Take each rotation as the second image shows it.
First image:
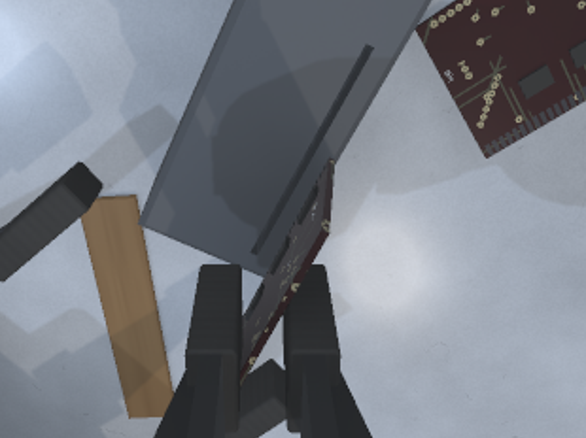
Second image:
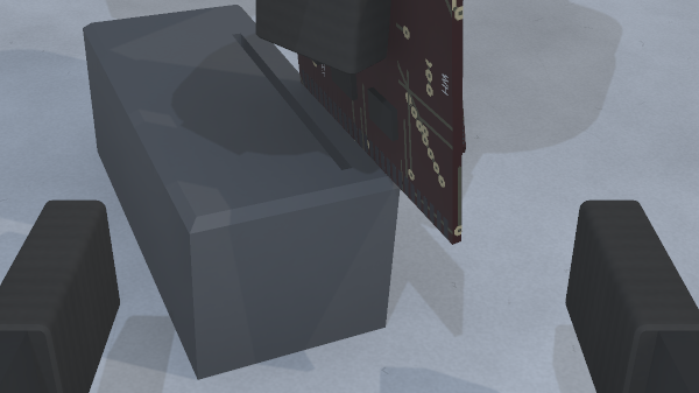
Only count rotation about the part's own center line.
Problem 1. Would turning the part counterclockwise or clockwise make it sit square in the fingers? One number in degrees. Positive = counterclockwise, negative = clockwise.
+25.0
